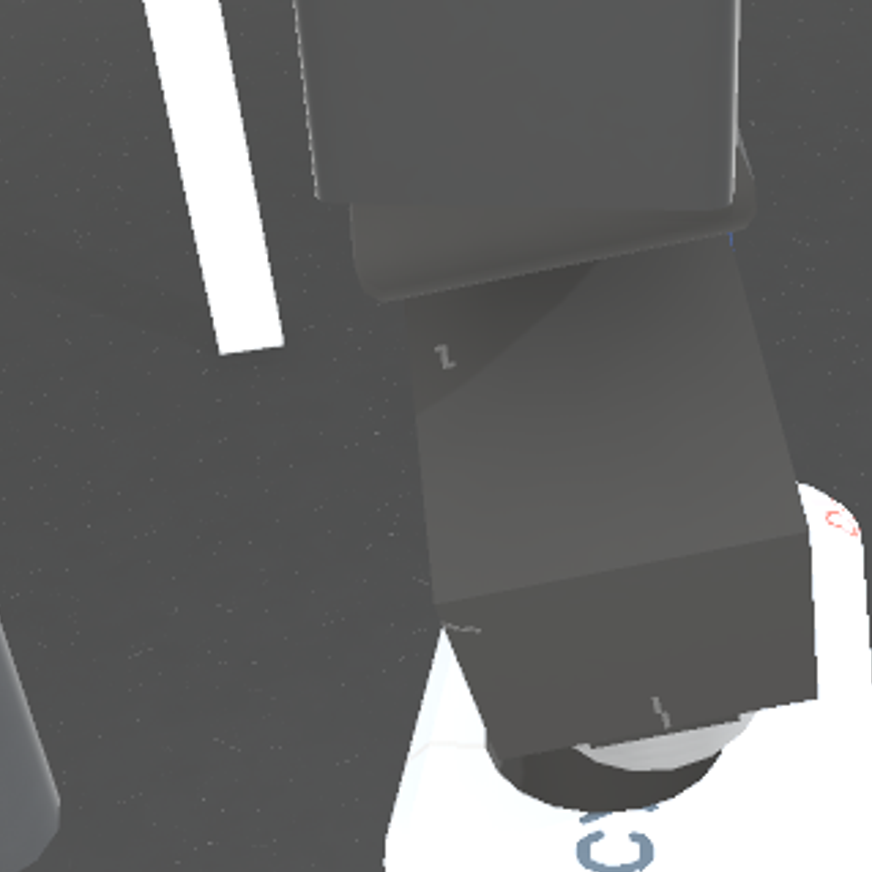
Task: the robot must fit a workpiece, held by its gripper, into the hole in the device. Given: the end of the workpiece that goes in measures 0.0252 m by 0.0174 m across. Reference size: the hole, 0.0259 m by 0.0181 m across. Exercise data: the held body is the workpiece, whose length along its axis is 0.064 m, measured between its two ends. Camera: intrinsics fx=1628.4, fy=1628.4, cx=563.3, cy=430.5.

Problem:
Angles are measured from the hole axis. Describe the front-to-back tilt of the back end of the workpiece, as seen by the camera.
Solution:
Leaning toward the camera
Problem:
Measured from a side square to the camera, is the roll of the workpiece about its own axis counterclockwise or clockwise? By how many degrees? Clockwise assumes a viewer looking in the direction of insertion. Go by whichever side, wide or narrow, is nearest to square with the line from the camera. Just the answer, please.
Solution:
1° clockwise
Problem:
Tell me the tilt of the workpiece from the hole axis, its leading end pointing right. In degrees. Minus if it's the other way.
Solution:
+6
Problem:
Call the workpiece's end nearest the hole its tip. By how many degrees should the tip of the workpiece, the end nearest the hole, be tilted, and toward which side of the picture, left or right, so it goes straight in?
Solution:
6° to the left
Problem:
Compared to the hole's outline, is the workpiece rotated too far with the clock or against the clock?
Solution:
against
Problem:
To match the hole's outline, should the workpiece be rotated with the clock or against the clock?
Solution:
with
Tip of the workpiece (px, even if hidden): x=645, y=622
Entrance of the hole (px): x=609, y=689
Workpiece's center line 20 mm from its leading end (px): x=612, y=468
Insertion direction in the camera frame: [0.05, 0.85, 0.53]
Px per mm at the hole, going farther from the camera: 8.7
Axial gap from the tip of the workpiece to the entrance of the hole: 6.1 mm
